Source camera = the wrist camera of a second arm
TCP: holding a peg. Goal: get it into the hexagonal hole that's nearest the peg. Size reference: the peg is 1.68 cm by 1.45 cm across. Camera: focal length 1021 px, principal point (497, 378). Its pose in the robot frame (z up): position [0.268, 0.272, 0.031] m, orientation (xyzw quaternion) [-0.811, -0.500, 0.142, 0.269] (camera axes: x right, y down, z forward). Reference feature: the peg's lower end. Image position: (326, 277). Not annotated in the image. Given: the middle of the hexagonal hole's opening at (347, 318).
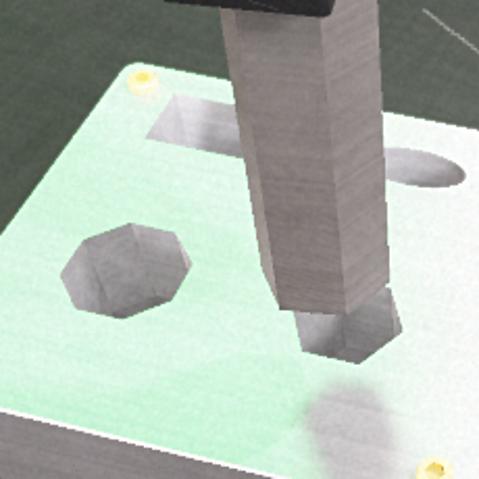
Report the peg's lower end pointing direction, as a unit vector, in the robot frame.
[0.14, -0.07, -0.99]
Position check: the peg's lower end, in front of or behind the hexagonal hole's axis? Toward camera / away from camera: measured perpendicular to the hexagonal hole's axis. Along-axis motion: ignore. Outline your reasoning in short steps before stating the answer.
Lower end at (326, 277), hexagonal hole at (347, 318)
Gap along the axis ≈ 16.6 mm
Pushed straight in, it lands at (337, 355)
Its miss has a component of 34.8 px toward the viewer
Scale that way ≈ 5.5 px/mm
Offset = 34.8 / 5.5 = 6.3 mm
Answer: In front
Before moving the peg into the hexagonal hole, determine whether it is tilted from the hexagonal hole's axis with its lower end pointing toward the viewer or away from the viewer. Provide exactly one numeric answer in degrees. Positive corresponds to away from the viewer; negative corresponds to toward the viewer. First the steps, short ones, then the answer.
If it were straight, the peg would be seen about 41° from end-on
It's seen about 51° from end-on
Its top leans 51 - 41 = 10° away from the viewer, so its lower end points toward the viewer
Answer: -10
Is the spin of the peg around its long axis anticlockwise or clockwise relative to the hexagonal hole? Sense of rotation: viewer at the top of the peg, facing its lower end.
Anticlockwise
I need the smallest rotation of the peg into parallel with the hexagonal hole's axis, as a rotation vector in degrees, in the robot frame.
[4, 8, 0]
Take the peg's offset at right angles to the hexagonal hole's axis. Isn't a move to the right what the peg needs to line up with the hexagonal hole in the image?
Yes
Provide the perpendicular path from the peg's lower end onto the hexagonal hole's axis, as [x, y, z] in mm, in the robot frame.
[-5.5, 3.8, 0.0]
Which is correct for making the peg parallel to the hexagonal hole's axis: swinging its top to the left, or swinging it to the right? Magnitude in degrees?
Left, 2 degrees
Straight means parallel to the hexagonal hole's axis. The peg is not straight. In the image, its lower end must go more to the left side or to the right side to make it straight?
right
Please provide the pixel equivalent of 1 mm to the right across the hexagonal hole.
6.9
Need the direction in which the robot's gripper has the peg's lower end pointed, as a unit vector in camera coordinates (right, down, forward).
[-0.04, 0.70, 0.71]
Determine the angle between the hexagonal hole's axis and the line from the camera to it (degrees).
39 degrees
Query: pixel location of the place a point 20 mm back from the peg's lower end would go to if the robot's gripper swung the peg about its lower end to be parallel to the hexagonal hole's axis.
(308, 160)
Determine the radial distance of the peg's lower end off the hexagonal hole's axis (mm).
6.7 mm
